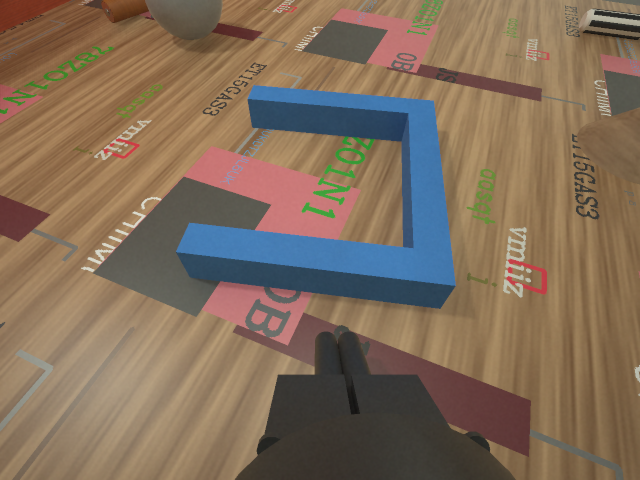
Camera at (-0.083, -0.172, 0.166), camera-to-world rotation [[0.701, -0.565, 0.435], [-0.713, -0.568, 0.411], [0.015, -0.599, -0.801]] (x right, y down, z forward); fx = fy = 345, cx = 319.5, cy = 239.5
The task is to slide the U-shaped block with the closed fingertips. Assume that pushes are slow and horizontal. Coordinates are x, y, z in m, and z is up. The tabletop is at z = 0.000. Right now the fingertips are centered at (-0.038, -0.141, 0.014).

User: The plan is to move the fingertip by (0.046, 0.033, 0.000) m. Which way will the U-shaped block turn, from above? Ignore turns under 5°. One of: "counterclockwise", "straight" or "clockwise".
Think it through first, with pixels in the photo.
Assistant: The push goes from (336, 348) to (350, 247).
In the photo, it goes mostly up.
The center of mass is at (357, 179).
The push's line passes through the center of mass.
Pushing up, through the center of mass, slides it with almost no turn.
Answer: straight
